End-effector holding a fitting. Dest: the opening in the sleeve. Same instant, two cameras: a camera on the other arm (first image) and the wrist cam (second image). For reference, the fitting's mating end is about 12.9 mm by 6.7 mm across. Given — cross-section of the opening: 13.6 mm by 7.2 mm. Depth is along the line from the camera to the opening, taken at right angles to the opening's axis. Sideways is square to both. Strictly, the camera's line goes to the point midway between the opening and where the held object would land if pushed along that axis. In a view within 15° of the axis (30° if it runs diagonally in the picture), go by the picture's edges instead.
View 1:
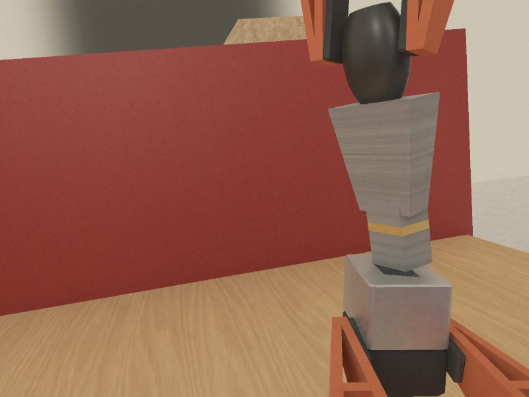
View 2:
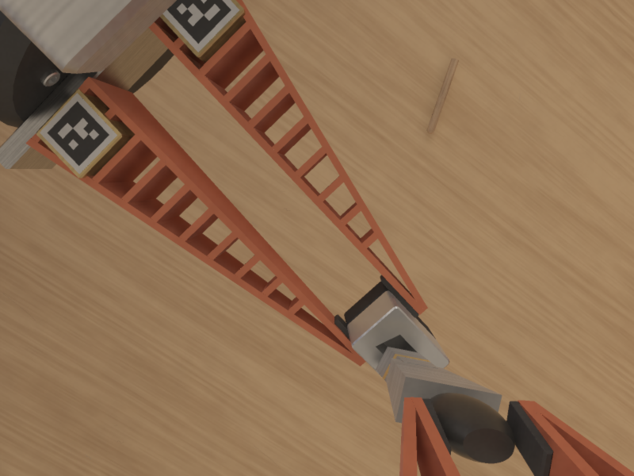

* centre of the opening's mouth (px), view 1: [393, 267]
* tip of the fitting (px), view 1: [398, 262]
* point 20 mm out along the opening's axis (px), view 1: [398, 178]
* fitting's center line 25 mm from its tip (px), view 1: [386, 153]
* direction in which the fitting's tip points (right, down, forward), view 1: [0.17, 0.96, 0.23]
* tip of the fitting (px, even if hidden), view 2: [400, 361]
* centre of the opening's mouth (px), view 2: [401, 354]
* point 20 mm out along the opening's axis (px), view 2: [418, 391]
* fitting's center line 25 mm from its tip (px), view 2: [431, 390]
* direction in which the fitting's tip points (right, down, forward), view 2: [-0.12, -0.04, 0.99]
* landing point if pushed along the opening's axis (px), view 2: [399, 359]
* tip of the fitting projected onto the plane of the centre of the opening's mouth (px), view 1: [398, 266]
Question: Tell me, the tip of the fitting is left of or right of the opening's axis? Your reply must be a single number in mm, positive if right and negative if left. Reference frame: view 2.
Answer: -1.1
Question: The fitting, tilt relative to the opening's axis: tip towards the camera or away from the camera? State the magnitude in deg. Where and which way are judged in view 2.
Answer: 8° away
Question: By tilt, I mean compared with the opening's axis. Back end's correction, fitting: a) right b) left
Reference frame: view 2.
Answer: b
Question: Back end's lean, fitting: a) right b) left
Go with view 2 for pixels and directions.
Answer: a
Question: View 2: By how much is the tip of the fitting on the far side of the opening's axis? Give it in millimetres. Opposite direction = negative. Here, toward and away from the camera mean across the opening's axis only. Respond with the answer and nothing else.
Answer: 1.2
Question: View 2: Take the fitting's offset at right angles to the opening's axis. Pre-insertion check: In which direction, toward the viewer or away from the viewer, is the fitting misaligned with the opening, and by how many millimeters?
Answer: Away from the viewer, 1.2 mm
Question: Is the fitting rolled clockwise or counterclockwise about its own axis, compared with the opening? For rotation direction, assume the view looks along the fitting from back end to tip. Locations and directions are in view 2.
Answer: counterclockwise
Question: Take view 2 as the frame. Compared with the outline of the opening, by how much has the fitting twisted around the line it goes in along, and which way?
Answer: Anticlockwise, 33°.
